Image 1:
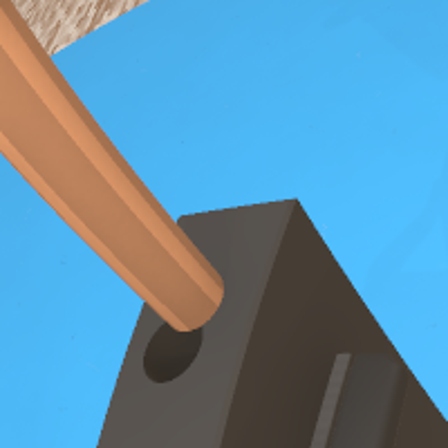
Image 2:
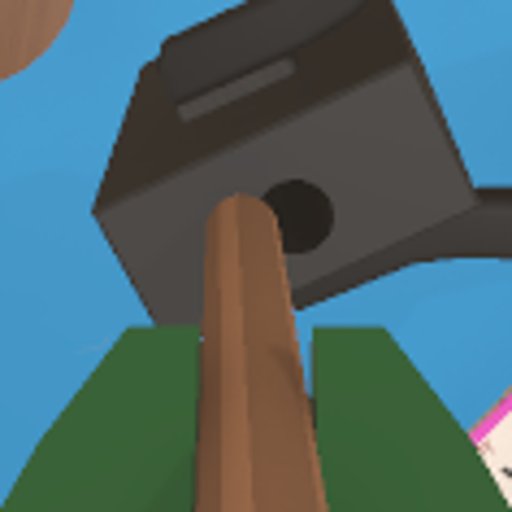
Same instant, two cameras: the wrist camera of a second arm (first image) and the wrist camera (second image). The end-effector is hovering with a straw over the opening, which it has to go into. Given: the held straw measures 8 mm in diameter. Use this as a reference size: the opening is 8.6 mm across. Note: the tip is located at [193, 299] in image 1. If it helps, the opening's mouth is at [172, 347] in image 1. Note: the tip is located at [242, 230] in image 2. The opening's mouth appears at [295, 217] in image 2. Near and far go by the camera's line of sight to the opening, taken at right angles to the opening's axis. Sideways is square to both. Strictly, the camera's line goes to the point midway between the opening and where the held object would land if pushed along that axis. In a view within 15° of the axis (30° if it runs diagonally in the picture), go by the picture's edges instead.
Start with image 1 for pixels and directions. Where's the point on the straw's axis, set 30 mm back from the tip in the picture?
[43, 129]
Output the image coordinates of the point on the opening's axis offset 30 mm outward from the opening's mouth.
[1, 171]
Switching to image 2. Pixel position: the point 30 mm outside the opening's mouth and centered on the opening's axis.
[300, 328]
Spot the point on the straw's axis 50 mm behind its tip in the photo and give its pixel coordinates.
[252, 383]
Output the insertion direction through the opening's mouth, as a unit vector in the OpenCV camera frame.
[0.01, -0.31, 0.95]
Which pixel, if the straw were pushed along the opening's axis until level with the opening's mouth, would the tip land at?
[242, 229]
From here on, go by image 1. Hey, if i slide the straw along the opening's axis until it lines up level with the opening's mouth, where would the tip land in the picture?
[196, 301]
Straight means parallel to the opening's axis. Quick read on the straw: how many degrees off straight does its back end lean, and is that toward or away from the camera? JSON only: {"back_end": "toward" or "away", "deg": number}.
{"back_end": "toward", "deg": 7}
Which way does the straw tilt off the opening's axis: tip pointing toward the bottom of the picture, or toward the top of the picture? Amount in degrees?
up, 1°
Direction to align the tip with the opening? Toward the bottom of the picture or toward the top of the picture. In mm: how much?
down, 6 mm
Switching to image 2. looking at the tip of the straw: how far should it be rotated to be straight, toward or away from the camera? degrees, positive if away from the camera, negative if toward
-7°
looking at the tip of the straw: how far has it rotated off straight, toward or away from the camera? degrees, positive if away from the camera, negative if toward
+7°
